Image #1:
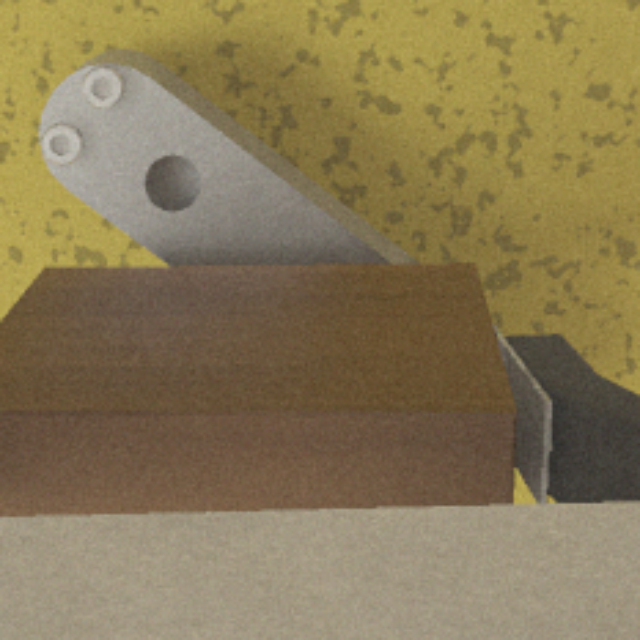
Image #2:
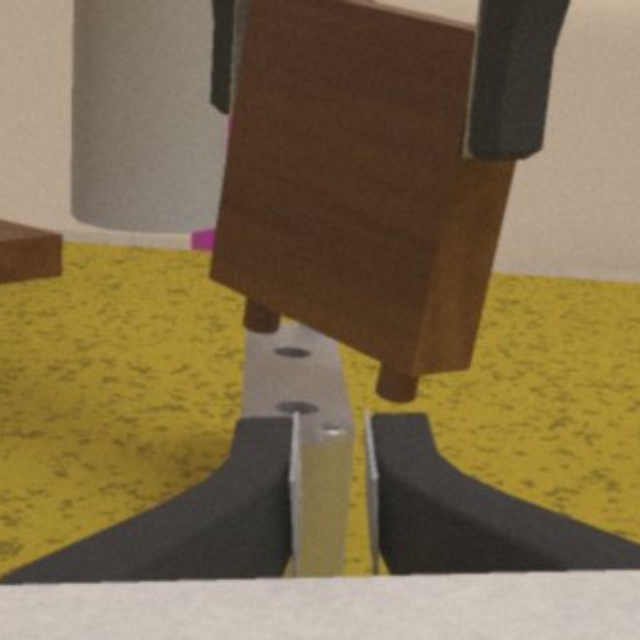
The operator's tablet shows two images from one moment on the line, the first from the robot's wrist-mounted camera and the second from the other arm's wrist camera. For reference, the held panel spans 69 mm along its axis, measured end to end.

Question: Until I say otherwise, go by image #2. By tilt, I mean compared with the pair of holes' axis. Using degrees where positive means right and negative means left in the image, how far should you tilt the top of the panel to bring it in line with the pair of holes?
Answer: -6°

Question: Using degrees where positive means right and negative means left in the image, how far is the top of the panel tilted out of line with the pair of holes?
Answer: 6°

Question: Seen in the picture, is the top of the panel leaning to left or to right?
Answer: right

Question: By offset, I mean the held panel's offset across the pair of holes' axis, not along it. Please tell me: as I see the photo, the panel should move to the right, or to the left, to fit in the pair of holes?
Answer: To the left

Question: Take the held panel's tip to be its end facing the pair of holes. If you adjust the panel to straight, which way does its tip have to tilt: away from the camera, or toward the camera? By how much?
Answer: Toward the camera, 2 degrees

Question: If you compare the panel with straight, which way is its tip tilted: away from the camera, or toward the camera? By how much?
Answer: Away from the camera, 2 degrees
